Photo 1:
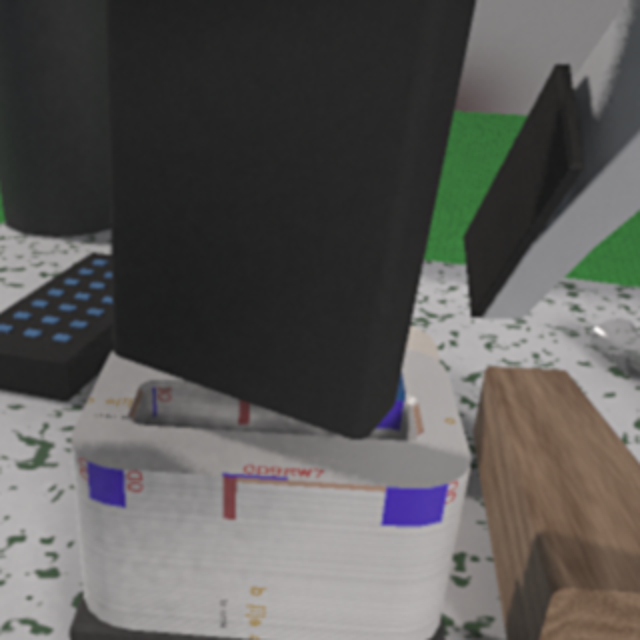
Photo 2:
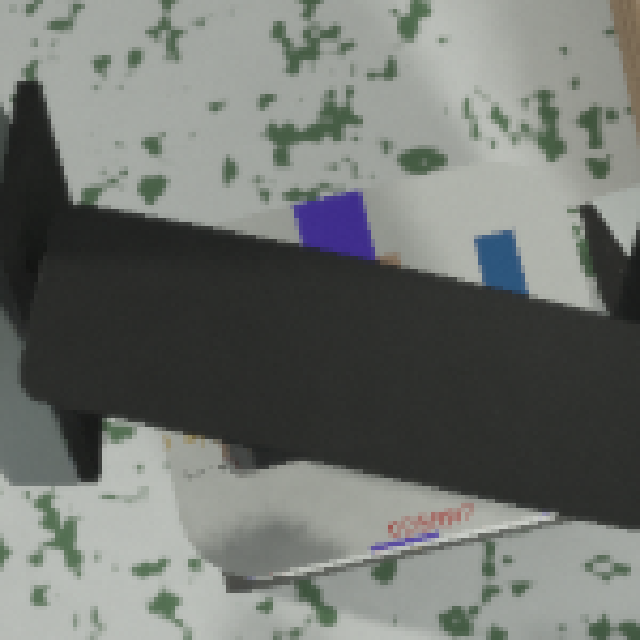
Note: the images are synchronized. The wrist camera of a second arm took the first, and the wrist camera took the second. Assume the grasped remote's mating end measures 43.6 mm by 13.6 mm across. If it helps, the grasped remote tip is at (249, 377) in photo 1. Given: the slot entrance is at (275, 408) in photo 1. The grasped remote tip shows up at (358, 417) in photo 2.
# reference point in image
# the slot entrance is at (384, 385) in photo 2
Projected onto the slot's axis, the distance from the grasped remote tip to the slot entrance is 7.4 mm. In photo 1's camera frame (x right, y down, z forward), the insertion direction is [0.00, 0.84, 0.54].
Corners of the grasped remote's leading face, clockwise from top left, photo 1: (108, 354), (156, 322), (399, 401), (362, 444)
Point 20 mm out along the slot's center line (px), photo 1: (281, 289)
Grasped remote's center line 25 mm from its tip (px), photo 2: (358, 410)
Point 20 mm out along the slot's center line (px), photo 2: (377, 365)
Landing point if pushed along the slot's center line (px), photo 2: (361, 423)
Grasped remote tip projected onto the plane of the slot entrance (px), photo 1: (247, 419)
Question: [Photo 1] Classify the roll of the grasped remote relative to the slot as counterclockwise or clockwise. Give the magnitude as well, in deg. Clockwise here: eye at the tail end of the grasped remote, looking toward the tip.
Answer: 25 degrees clockwise
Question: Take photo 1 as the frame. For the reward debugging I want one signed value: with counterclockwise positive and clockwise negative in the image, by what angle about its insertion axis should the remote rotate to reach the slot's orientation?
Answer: 25°
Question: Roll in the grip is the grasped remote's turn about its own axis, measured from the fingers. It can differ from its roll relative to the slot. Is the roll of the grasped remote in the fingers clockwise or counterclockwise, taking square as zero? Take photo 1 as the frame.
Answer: Clockwise
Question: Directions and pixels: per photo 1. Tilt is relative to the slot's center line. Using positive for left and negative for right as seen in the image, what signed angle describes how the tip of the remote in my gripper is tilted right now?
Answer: 2°
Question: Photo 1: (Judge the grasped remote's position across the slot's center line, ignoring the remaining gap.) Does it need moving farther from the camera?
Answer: Yes.
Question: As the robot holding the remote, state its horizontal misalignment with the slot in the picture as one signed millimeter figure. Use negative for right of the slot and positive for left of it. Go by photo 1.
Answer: +4.3 mm
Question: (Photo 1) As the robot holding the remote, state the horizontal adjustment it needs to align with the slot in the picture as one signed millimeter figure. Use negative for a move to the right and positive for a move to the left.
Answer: -4.3 mm
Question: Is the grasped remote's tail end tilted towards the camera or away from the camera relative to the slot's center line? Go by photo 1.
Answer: Towards
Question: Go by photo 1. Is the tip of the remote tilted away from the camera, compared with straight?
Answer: Yes
